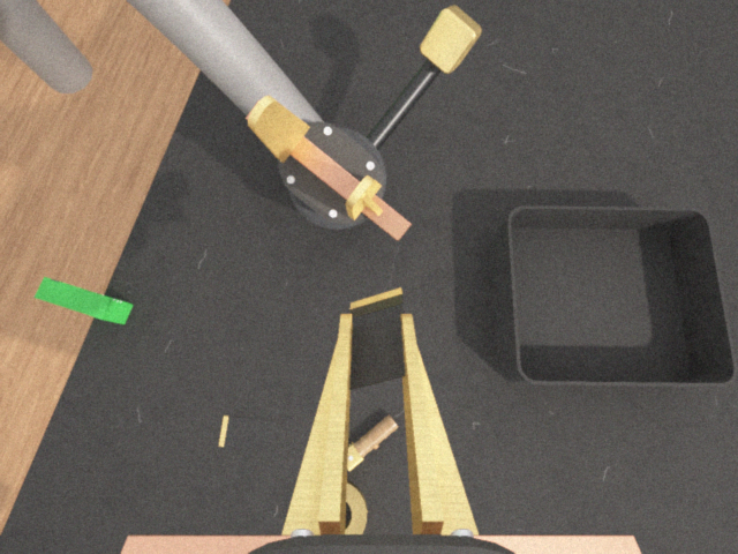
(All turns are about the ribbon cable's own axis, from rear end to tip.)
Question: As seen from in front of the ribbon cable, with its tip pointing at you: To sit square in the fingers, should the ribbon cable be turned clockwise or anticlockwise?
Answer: Anticlockwise
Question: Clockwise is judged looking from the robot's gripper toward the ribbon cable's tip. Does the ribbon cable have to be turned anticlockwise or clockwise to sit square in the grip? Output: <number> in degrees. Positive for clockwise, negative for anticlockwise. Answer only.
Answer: 22
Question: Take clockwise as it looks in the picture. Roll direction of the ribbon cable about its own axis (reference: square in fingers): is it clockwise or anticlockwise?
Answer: Anticlockwise
